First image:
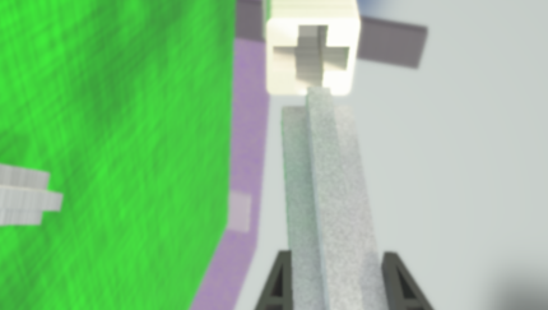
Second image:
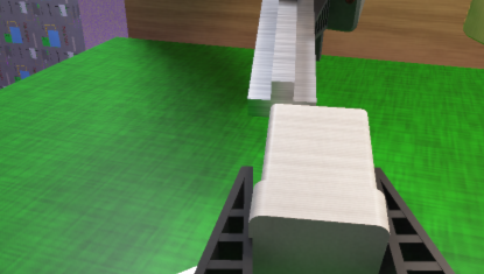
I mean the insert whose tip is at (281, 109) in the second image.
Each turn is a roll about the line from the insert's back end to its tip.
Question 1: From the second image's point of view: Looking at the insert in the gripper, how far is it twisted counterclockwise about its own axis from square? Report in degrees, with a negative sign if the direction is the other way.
0
